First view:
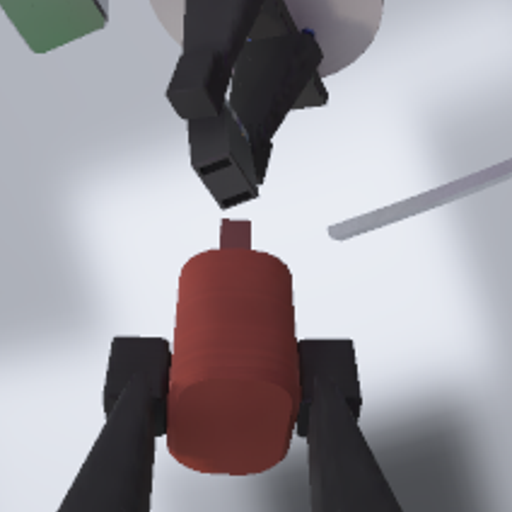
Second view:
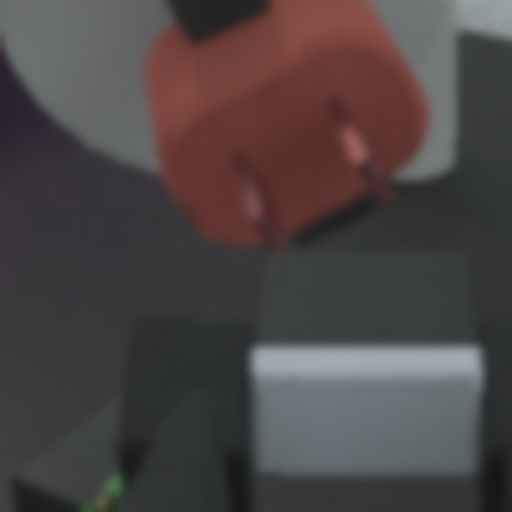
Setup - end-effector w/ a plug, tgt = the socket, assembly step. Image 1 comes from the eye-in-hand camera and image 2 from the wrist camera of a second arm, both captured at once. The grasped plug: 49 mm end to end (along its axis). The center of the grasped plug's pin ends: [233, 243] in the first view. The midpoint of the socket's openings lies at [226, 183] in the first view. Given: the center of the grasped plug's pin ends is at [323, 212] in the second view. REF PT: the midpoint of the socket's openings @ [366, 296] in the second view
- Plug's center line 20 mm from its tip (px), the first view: [232, 310]
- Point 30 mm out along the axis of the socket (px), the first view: [240, 282]
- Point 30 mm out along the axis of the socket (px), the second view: [366, 176]
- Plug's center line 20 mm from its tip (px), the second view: [295, 139]
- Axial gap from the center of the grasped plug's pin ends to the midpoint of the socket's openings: 22.7 mm
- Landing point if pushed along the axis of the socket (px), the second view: [317, 307]
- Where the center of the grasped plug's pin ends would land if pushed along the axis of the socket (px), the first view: [223, 169]
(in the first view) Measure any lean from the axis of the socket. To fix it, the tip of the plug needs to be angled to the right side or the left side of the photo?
It needs to be angled to the left side.
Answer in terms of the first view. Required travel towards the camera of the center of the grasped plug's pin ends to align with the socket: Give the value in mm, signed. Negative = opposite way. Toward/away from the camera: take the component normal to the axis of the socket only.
-4.7
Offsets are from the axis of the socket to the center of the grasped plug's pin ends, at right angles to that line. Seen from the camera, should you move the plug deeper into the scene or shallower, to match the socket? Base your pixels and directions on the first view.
Deeper
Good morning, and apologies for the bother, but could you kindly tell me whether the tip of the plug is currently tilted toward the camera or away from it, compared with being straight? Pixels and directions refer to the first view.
Away
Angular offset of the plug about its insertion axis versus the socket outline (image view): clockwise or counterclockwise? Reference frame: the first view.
clockwise
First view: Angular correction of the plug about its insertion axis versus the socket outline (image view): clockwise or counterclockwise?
counterclockwise
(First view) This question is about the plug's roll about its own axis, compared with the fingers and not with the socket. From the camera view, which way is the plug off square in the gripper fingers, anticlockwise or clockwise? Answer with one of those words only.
clockwise
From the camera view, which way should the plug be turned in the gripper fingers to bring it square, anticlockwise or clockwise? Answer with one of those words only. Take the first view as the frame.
anticlockwise
